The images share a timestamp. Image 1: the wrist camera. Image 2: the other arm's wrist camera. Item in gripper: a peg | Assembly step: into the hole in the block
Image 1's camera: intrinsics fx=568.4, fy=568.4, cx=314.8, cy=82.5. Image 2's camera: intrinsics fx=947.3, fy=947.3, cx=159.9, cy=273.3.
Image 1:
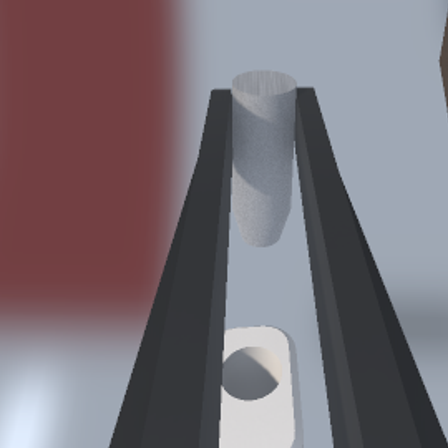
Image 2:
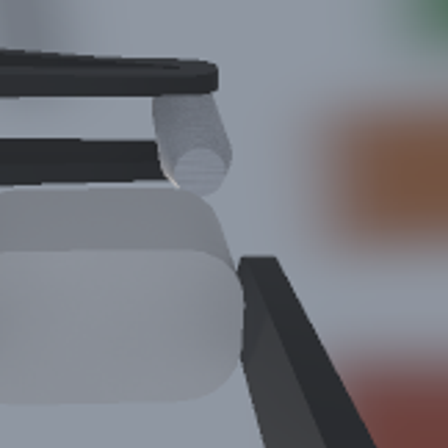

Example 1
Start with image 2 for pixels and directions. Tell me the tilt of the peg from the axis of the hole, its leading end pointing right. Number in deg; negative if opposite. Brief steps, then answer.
Leading end at [200, 172]
30 mm back along its center line: [186, 119]
If it were straight, that would be at [183, 124]
The difference has a component of 3.5 px right
At about 4.8 px/mm, that's 3.5 / 4.8 = 0.7 mm
Its rear end leans asin(0.7 / 30) = 1° that way, so its leading end points left
Answer: -1

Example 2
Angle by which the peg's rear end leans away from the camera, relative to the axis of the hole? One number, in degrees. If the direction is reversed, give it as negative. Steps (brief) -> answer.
Leading end at [200, 172]
30 mm back along its center line: [186, 119]
If it were straight, that would be at [183, 124]
The difference has a component of 4.3 px toward the camera
At about 4.63 px/mm, that's 4.3 / 4.63 = 0.9 mm
Its rear end leans asin(0.9 / 30) = 2° that way, so its leading end points away from the camera
Answer: -2
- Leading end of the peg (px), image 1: [261, 234]
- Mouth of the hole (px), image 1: [251, 372]
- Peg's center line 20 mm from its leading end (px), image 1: [262, 161]
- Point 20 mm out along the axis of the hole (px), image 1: [248, 307]
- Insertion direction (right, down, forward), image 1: [-0.02, 0.91, 0.41]
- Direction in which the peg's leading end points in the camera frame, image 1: [-0.05, 0.92, 0.39]
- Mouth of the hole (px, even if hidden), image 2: [121, 251]
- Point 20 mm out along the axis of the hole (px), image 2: [117, 204]
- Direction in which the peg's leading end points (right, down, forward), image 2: [0.06, 0.46, -0.88]
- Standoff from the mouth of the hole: 27.6 mm
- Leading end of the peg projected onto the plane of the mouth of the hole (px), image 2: [220, 232]
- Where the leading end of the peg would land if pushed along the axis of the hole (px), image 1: [263, 320]
